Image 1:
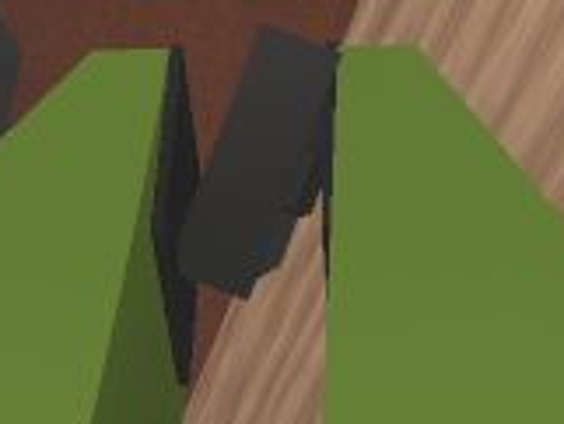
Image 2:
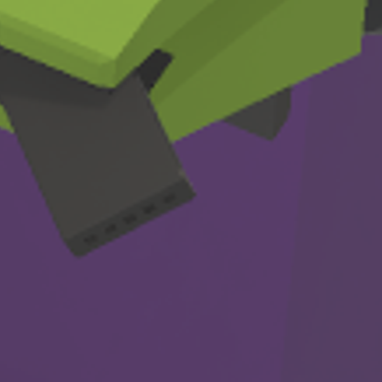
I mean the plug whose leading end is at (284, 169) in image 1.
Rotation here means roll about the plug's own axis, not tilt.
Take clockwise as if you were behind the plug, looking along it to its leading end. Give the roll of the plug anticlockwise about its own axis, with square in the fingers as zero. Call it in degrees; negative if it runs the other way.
-22
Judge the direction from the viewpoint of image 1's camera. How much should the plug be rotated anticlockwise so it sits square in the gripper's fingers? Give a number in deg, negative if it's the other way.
+22
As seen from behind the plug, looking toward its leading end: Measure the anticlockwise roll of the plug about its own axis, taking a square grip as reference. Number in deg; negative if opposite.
-22
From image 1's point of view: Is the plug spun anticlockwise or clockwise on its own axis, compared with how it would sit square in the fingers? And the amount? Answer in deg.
22° clockwise
